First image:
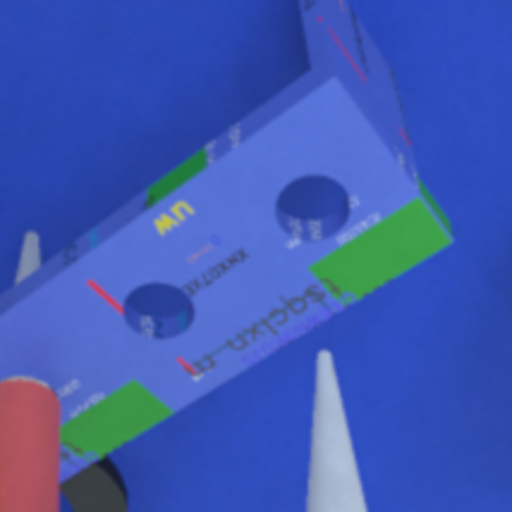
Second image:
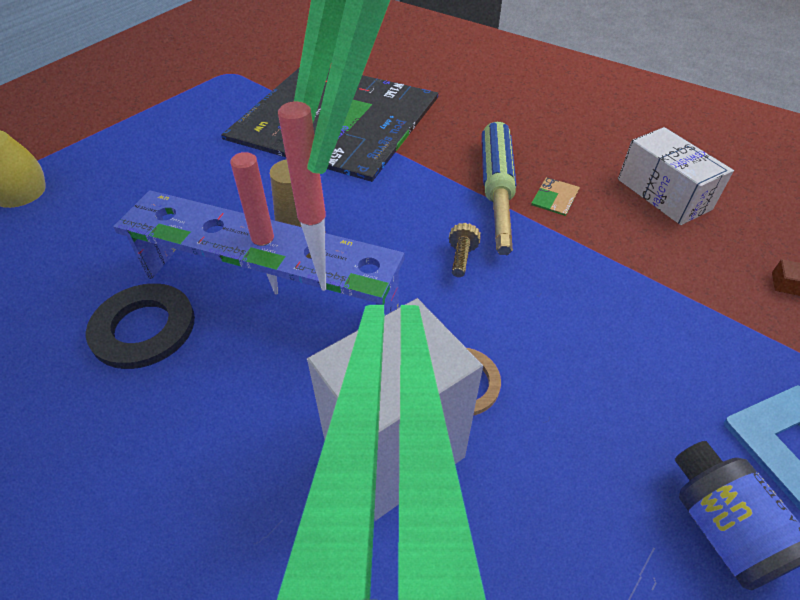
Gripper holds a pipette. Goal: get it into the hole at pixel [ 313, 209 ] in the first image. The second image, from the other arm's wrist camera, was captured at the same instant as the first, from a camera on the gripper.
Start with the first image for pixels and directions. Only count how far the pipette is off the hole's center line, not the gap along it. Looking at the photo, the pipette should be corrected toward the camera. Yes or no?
Yes

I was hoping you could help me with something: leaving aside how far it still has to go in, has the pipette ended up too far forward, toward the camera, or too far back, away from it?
back

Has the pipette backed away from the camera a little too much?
Yes

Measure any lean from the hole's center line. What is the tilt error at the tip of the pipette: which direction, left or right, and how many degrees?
Right, 3°
